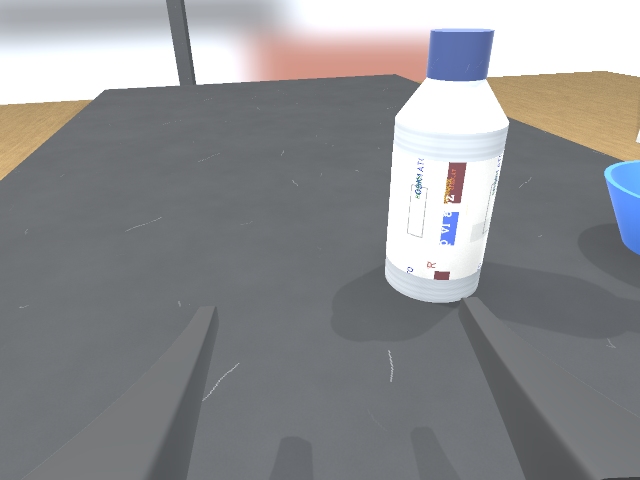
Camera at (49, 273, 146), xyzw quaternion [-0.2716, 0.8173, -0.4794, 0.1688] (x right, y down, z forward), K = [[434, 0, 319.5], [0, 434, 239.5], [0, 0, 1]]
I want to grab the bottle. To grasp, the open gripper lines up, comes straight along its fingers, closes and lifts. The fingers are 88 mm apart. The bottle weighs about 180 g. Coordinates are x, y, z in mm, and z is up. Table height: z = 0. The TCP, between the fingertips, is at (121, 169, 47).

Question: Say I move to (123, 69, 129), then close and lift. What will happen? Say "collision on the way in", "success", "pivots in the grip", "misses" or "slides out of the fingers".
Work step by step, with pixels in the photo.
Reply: Open fingertips: (368, 43) and (568, 39)
Their height above the table: 129 mm
Way in: clear.
The fingers overlap it by 3 mm from their tips.
They meet a corner or a slope.
That's too steep for friction to hold.
Answer: slides out of the fingers
